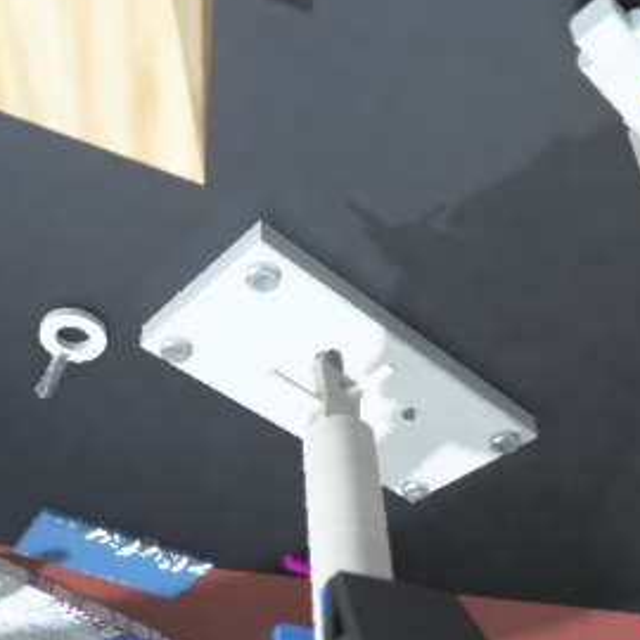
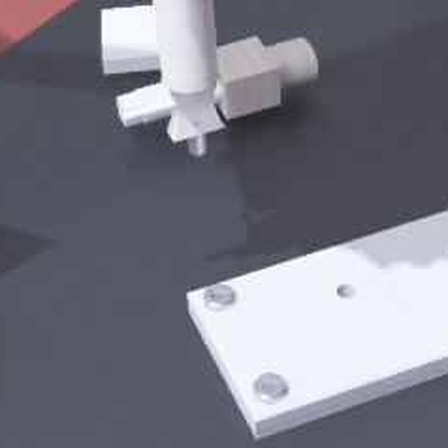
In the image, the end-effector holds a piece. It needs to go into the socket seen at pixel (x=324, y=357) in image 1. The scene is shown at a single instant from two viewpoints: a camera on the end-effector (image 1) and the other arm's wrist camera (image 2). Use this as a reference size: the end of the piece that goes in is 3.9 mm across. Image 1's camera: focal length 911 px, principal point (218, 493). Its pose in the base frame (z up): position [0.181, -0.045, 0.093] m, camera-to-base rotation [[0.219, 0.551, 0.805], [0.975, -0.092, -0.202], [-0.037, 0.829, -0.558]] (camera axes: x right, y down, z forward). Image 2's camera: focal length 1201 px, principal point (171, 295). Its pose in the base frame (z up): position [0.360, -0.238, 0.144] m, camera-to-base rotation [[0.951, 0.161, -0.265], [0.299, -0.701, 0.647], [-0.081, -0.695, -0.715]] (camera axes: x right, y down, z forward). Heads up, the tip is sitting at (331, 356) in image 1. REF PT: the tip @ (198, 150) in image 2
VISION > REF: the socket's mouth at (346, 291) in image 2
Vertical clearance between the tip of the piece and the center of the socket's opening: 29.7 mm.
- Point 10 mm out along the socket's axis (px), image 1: (325, 393)
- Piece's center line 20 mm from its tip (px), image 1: (340, 450)
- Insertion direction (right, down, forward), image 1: [0.04, -0.83, 0.56]
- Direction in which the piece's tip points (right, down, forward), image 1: [0.01, -0.81, 0.59]
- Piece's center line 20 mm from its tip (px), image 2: (189, 66)
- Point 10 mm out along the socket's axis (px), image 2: (347, 257)
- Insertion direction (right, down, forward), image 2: [0.08, 0.69, 0.71]
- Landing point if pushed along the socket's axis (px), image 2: (206, 254)
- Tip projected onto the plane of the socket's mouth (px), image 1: (326, 236)
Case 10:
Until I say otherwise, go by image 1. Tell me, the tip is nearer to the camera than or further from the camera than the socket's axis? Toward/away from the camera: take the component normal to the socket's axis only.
Nearer
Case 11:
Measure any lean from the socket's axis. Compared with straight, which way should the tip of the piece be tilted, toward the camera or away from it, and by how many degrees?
Toward the camera, 2°
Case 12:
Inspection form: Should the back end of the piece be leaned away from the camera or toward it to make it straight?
The back end should be leaned 2° away from the camera.
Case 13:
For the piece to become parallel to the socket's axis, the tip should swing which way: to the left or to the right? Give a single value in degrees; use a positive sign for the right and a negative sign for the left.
2
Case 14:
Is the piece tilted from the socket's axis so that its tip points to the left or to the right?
Left
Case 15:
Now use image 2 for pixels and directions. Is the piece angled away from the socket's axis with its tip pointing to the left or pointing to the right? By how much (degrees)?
1° right
